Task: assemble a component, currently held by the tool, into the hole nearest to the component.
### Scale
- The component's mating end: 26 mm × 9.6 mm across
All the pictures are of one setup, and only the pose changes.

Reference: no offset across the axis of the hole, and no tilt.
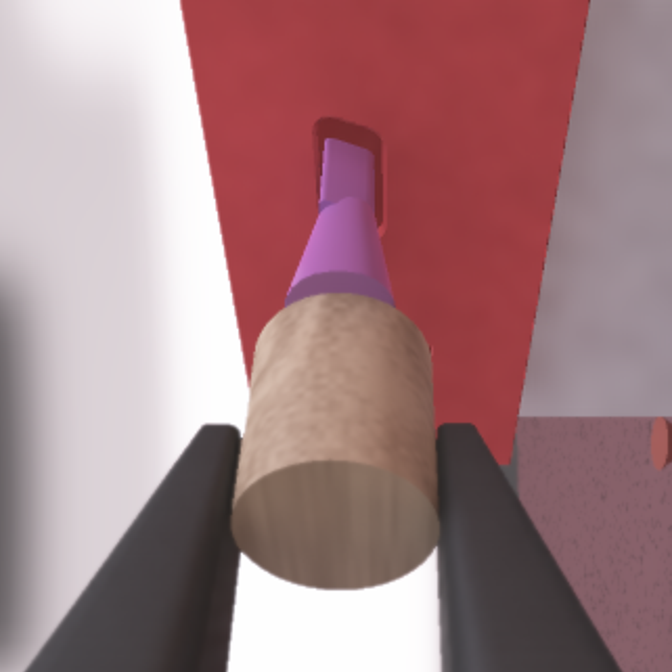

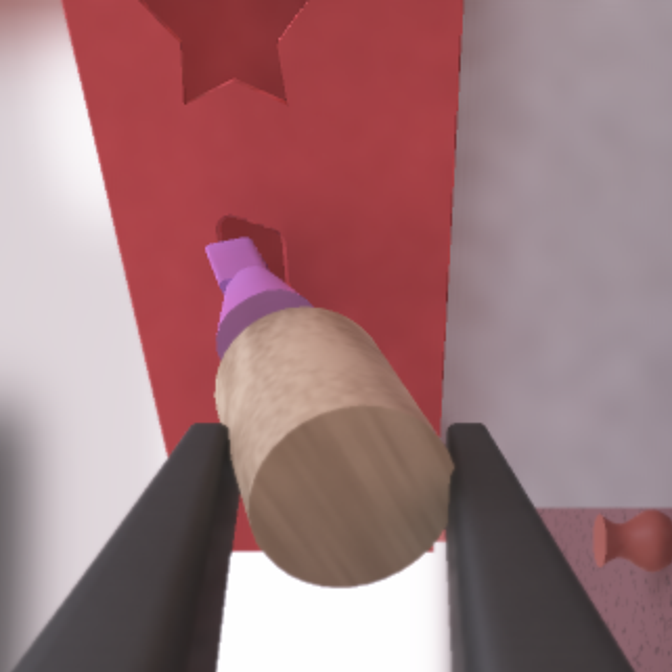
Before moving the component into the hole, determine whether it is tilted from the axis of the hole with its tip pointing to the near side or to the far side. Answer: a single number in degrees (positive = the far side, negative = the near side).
13
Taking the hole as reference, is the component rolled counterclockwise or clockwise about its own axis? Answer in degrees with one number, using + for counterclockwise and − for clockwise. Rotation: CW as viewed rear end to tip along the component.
24
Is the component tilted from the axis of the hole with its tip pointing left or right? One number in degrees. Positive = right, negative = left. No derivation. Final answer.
-14
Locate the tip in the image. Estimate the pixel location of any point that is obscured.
(253, 284)
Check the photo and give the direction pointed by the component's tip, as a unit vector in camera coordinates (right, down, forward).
[-0.29, -0.56, 0.78]

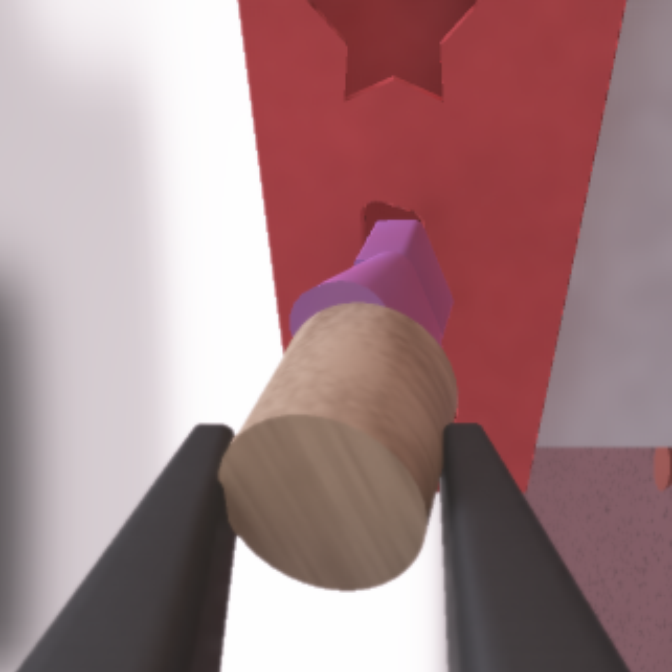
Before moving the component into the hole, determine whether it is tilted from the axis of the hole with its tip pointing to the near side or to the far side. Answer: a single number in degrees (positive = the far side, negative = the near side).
14
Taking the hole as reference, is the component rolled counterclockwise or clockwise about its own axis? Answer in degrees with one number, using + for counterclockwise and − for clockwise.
25
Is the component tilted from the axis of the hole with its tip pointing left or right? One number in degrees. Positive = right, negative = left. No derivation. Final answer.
10
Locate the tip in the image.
(418, 268)
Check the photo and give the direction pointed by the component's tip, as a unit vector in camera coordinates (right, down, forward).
[0.19, -0.61, 0.77]

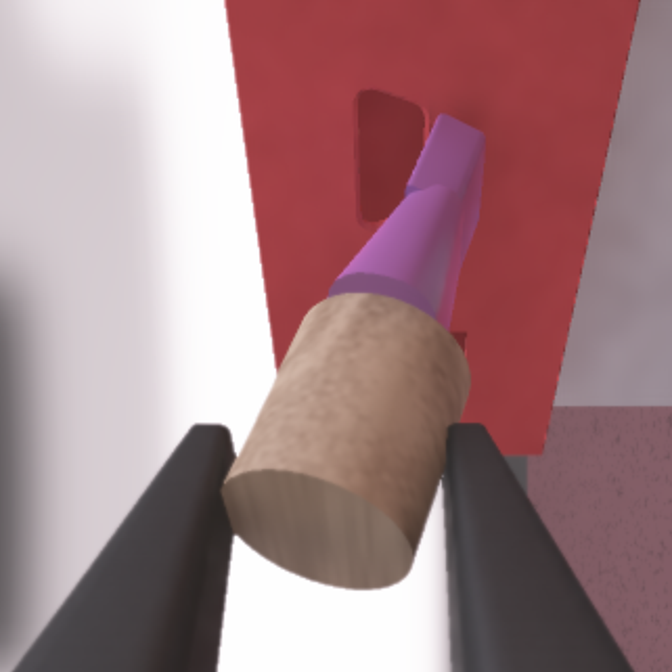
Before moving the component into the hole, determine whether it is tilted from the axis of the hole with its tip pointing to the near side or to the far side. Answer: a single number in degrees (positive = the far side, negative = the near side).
-4
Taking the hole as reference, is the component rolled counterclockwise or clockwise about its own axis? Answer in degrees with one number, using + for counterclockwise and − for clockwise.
0
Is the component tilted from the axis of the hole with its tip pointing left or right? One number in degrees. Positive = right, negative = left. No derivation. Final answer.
17
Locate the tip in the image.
(460, 174)
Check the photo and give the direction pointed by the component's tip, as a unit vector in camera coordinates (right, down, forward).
[0.29, -0.81, 0.51]

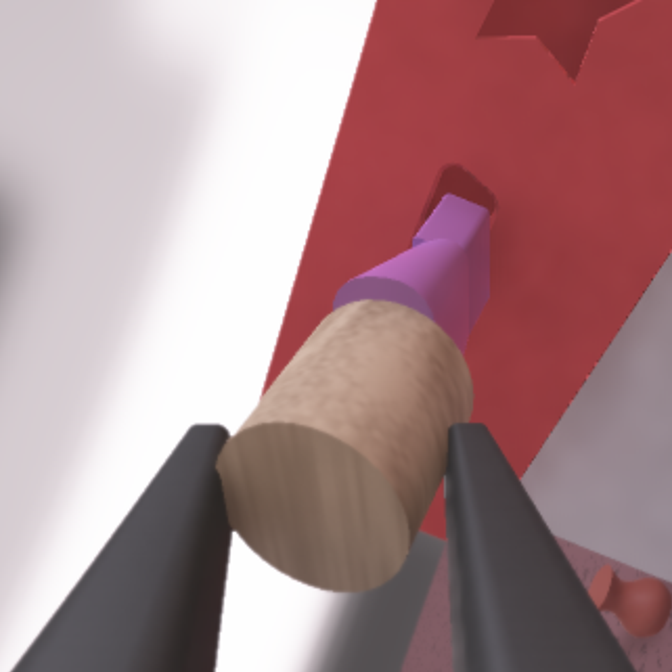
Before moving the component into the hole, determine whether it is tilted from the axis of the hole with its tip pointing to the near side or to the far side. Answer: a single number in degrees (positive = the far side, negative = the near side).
1
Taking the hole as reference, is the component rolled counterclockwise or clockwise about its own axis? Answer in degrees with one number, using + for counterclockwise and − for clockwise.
24
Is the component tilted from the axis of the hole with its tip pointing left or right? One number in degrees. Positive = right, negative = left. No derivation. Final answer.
7
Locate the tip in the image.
(469, 252)
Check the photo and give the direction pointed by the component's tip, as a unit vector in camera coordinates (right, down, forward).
[0.33, -0.64, 0.70]

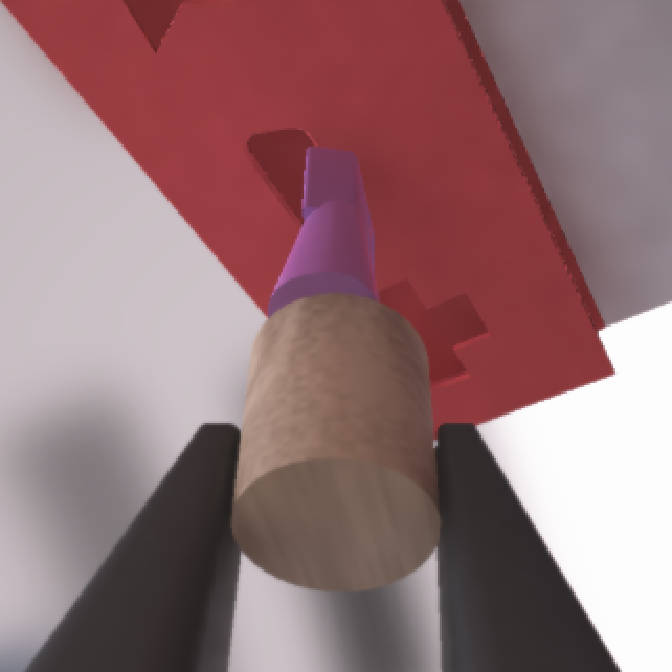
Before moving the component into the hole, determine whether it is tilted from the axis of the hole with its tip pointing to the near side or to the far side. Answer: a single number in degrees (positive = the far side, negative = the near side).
1
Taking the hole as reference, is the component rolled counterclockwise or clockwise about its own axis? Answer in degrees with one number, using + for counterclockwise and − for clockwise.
-19
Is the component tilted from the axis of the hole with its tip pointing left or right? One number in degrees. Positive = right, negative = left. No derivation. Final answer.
-1
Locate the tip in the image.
(343, 198)
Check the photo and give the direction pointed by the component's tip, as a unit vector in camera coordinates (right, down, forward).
[-0.02, -0.78, 0.63]

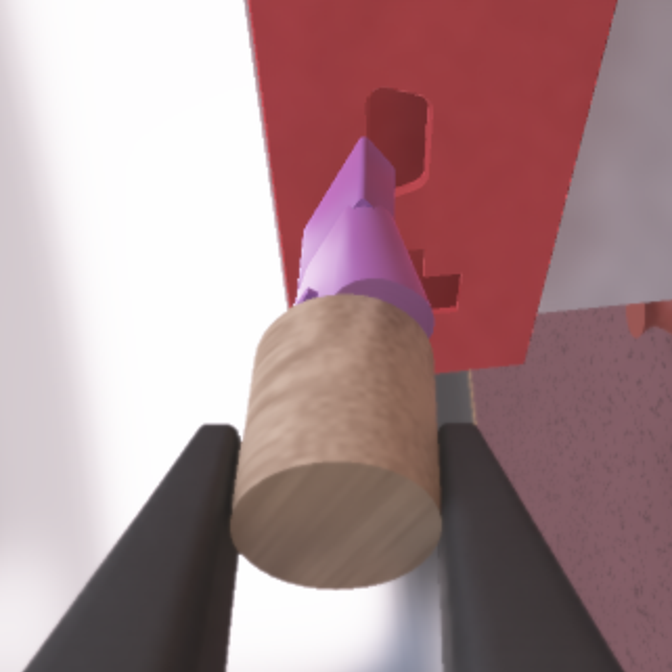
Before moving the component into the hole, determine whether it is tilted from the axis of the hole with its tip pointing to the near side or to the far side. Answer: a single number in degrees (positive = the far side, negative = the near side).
12
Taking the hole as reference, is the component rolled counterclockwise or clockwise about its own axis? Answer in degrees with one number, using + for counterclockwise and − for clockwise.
-31
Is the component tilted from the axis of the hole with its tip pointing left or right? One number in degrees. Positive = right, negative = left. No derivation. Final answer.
6
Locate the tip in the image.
(351, 194)
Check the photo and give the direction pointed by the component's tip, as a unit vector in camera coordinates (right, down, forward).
[0.00, -0.79, 0.62]

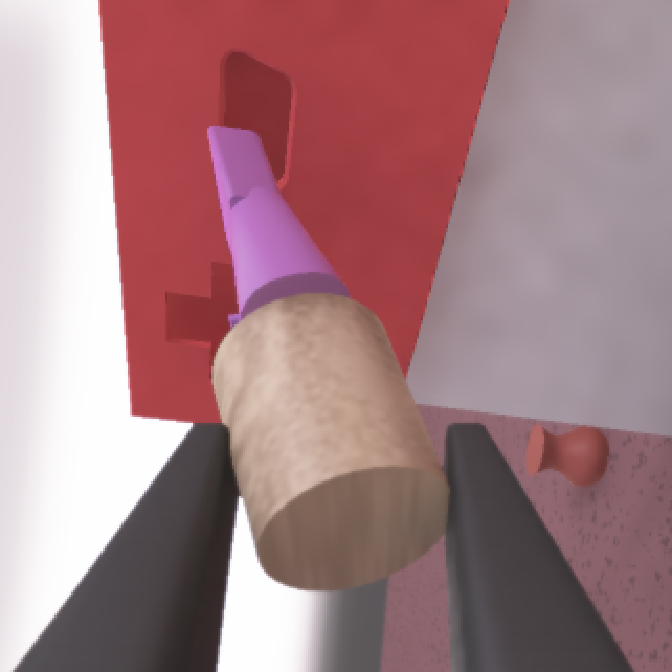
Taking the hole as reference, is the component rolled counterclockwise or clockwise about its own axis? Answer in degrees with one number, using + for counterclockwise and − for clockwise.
10
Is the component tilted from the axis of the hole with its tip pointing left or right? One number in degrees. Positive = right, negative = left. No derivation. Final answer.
-17
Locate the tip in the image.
(240, 179)
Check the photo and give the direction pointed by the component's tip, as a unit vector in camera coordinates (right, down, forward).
[-0.29, -0.80, 0.53]
